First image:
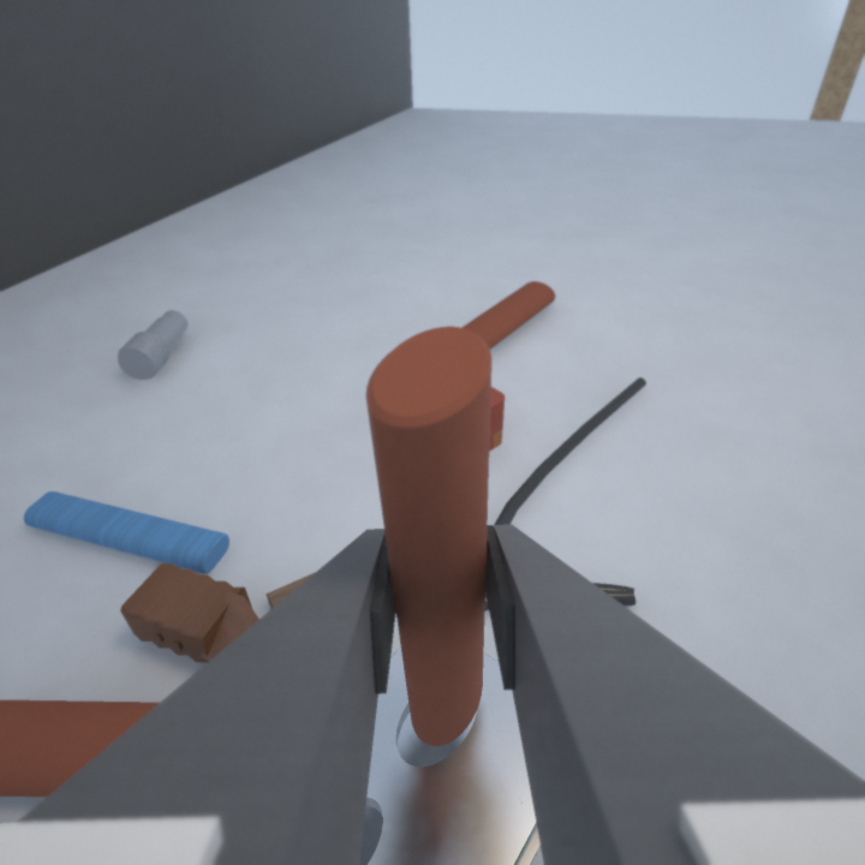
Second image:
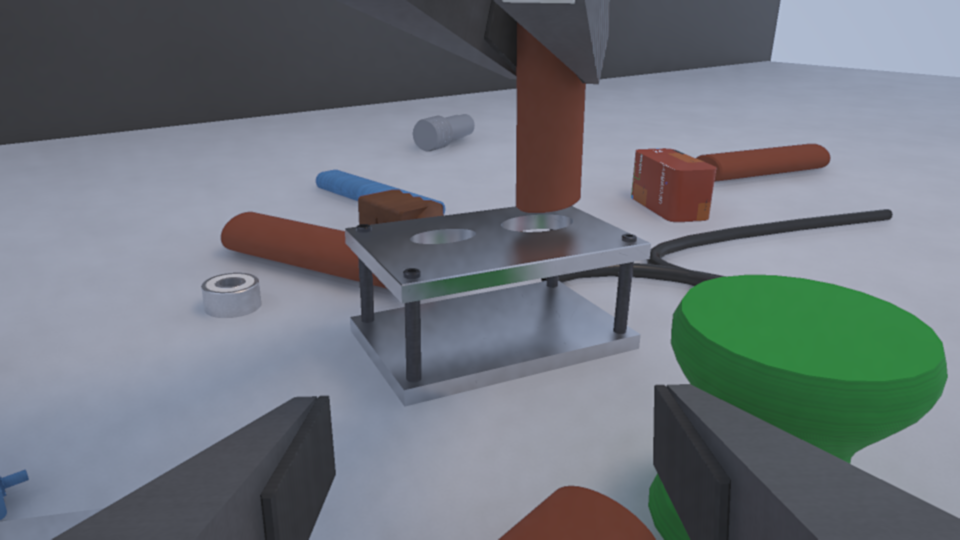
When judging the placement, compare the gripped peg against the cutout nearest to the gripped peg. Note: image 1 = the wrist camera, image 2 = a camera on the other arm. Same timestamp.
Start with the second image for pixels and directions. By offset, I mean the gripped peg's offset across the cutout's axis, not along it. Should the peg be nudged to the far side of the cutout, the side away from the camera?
No
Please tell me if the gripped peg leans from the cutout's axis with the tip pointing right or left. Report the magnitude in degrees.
Right, 2°
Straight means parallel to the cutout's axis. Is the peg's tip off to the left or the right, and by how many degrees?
The right, 2°
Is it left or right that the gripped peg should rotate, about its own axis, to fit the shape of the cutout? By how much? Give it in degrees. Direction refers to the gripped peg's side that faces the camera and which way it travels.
Left, 16°
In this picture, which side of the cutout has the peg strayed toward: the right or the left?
It has strayed toward the right.
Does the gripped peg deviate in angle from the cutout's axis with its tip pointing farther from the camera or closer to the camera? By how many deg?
Farther, 1°
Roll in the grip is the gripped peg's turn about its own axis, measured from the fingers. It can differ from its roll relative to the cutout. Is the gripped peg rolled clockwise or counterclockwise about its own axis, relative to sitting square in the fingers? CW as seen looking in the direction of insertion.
Clockwise
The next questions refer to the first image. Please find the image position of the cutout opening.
[437, 717]
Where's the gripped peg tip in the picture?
[447, 694]
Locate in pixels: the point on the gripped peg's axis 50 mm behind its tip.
[441, 589]
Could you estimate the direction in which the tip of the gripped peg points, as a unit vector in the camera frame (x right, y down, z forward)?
[0.04, 0.78, 0.63]
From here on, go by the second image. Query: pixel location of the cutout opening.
[537, 222]
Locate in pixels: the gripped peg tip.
[548, 203]
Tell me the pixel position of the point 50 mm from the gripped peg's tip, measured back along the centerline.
[552, 67]
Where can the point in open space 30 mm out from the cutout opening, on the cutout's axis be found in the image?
[541, 144]
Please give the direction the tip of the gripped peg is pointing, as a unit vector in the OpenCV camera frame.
[0.01, 0.92, 0.39]
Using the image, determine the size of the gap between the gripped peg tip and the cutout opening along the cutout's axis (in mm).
7.1 mm
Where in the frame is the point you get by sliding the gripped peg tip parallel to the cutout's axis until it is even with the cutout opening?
[547, 221]
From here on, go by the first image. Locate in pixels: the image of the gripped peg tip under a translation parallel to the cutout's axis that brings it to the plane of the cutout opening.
[447, 707]
